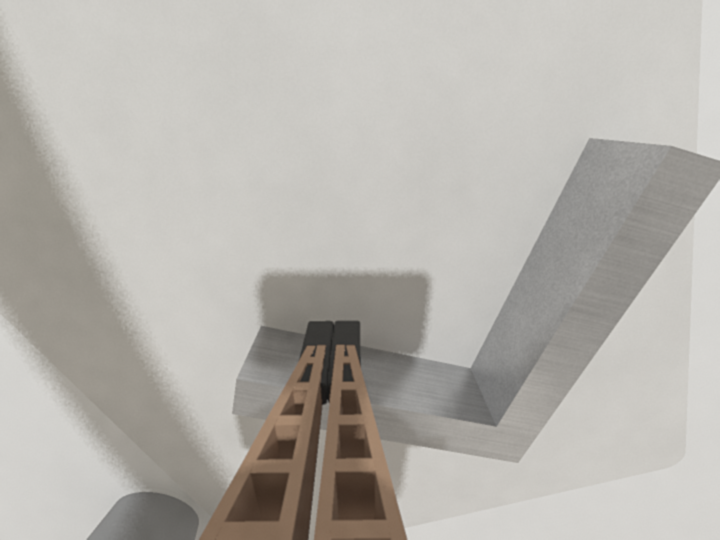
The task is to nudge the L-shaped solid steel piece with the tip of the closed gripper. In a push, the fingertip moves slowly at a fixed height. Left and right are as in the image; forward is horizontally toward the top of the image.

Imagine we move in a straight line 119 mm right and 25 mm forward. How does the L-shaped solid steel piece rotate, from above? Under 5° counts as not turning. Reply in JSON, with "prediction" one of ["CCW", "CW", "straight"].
{"prediction": "CW"}
